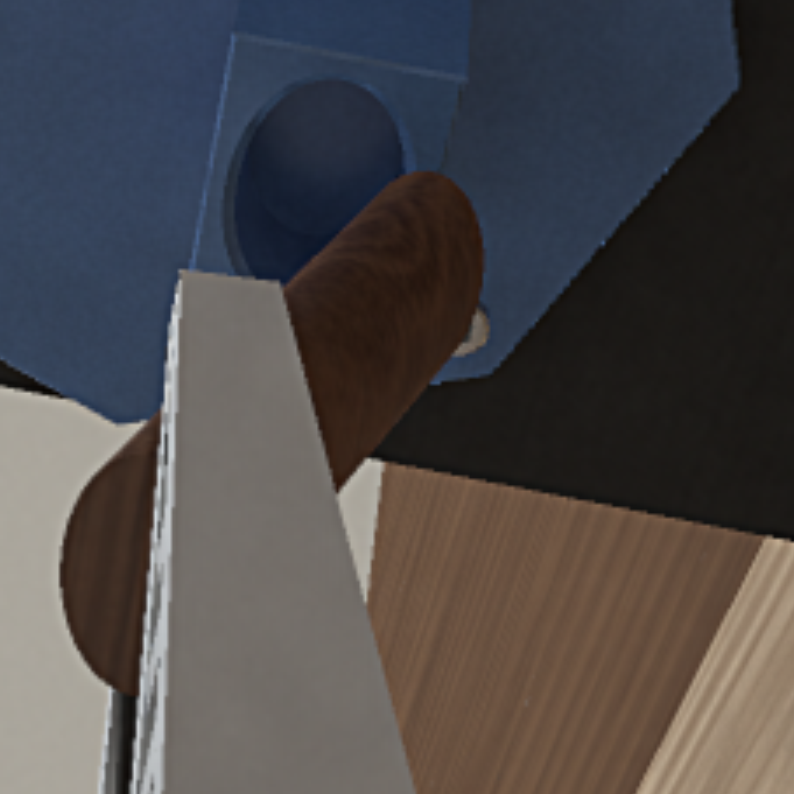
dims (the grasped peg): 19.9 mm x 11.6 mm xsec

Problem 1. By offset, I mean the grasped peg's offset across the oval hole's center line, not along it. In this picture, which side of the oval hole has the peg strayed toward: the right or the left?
It has strayed toward the right.

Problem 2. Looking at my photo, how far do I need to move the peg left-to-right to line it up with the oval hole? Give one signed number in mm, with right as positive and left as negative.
-9 mm

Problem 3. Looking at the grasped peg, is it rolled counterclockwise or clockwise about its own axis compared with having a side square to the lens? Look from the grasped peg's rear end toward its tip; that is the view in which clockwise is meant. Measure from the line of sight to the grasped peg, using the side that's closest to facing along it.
counterclockwise

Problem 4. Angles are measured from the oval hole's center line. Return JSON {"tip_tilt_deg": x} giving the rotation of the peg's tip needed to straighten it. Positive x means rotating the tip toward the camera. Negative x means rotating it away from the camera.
{"tip_tilt_deg": 3.0}
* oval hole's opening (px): (318,201)
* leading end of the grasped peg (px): (413,278)
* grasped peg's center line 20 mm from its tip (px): (314,386)
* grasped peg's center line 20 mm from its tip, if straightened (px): (402,416)
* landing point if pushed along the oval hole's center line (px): (418,210)
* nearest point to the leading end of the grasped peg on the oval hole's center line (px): (308,268)
